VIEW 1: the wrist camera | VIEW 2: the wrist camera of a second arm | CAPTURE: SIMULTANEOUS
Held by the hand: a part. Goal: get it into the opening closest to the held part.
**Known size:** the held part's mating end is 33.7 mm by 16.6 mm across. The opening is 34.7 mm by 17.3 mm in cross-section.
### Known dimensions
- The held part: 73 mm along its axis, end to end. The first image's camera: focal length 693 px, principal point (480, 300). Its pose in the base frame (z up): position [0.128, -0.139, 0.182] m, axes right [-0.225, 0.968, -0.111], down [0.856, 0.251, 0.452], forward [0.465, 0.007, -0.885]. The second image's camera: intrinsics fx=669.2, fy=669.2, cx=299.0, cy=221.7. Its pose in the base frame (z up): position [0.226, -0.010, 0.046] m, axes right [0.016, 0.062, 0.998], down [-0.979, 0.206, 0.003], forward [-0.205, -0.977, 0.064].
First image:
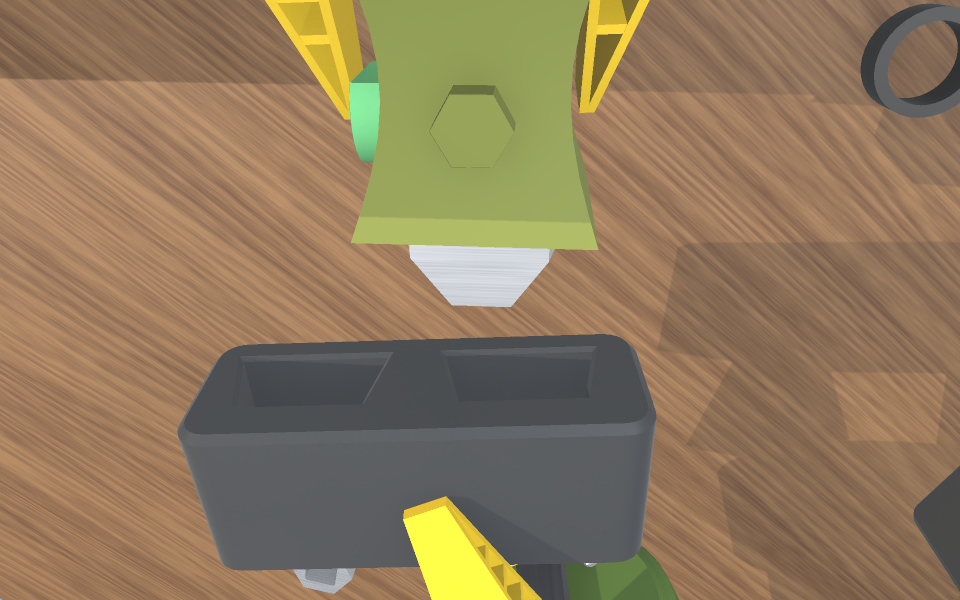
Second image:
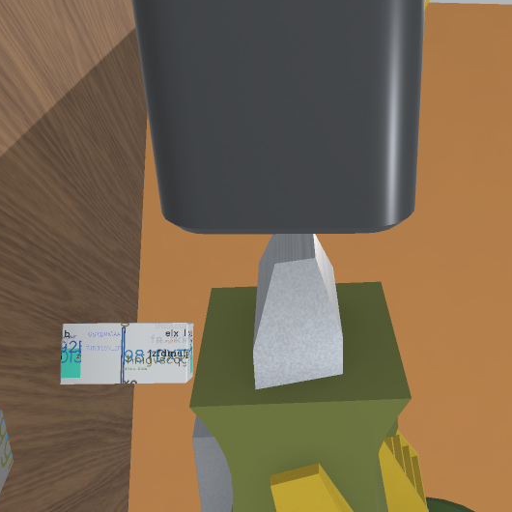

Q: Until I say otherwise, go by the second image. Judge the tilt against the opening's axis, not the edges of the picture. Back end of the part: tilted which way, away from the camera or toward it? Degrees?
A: Toward the camera, 2°

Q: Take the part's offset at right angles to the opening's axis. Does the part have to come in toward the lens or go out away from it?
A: in

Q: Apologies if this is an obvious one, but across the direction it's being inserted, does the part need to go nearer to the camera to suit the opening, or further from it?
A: nearer

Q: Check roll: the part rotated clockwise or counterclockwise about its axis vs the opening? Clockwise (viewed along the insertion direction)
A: Clockwise

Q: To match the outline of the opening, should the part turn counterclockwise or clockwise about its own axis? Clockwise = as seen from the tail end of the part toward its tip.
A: Counterclockwise

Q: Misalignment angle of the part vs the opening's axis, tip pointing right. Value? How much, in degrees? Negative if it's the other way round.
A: 0
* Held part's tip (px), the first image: (482, 296)
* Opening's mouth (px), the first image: (520, 372)
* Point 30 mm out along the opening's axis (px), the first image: (518, 253)
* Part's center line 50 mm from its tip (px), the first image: (481, 47)
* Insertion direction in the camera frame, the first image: [0.04, 0.86, 0.51]
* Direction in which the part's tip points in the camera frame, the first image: [0.01, 0.86, 0.51]
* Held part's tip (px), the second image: (294, 244)
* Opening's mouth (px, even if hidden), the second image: (285, 162)
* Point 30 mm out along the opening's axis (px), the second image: (292, 308)
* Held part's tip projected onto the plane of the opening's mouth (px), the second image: (290, 146)
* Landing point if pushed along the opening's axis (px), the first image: (485, 374)

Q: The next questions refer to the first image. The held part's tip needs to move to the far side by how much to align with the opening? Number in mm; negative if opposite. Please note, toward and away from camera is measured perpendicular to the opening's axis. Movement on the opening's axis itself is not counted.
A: +0.4

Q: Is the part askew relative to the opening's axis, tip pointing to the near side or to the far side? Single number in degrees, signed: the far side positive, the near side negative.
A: 0
